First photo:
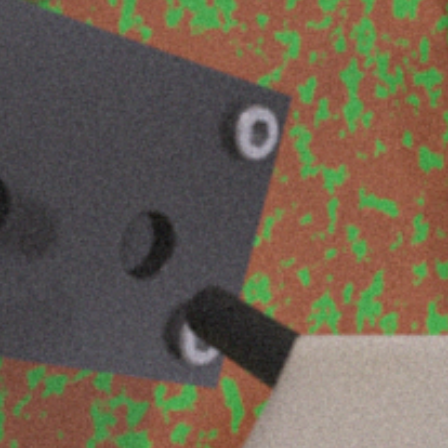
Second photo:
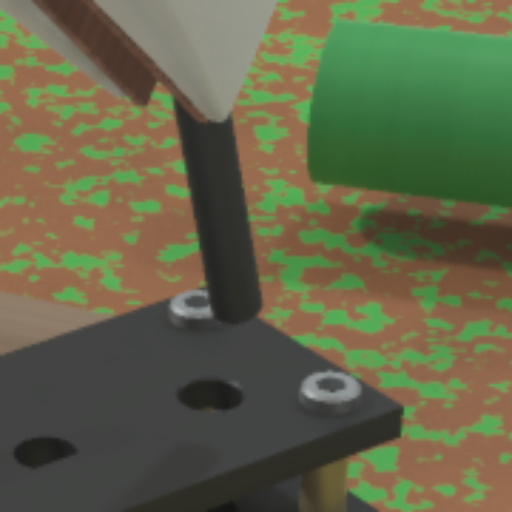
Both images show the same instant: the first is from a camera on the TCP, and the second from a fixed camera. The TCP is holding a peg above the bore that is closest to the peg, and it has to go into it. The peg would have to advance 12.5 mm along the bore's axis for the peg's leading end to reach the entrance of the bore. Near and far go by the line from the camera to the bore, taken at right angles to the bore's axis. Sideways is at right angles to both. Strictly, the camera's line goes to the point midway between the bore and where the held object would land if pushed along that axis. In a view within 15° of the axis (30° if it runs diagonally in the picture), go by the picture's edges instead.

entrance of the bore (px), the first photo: x=148, y=245
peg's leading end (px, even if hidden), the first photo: x=208, y=311
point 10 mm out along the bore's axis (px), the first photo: x=208, y=263
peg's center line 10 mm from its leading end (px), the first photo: x=248, y=337
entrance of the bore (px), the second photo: x=210, y=394
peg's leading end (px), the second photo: x=237, y=310
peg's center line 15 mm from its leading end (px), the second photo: x=218, y=202
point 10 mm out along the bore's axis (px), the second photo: x=214, y=313
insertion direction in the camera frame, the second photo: [0.07, 0.83, 0.55]
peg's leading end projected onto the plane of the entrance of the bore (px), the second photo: x=232, y=413
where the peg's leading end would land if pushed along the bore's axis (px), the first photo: x=132, y=286
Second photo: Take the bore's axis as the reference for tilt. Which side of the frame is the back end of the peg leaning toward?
Left
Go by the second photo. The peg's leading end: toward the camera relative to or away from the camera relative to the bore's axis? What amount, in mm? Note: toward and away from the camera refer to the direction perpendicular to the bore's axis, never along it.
3.9 mm toward
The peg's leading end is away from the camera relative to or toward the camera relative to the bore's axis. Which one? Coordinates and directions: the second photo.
toward
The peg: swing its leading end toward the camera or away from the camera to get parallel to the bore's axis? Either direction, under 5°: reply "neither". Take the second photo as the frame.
toward
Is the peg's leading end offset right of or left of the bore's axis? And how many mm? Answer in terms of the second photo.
2.4 mm right
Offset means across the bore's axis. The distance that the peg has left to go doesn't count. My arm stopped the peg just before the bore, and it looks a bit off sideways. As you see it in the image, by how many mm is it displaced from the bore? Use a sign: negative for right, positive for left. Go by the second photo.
-2.4 mm
